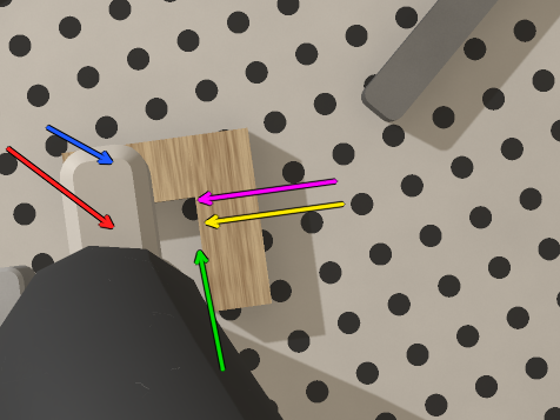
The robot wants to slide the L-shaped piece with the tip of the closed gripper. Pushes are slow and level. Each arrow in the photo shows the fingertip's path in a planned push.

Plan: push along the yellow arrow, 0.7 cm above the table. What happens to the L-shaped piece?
It slides, and turns clockwise by about 5° (seen from above).

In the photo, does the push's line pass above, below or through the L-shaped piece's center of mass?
Below it

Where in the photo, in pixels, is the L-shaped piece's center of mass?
(187, 201)

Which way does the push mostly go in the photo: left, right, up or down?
left

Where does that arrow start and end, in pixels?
From (342, 204) to (207, 222)
